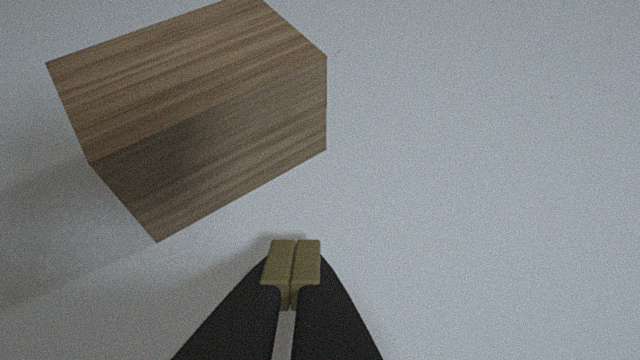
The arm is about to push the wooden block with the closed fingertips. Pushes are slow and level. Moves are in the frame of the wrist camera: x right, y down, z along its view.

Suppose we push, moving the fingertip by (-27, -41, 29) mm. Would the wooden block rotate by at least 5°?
Yes.

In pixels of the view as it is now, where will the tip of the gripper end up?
(227, 125)

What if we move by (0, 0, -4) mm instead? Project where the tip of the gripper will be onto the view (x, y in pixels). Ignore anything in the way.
(295, 256)

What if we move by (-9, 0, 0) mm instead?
(265, 252)
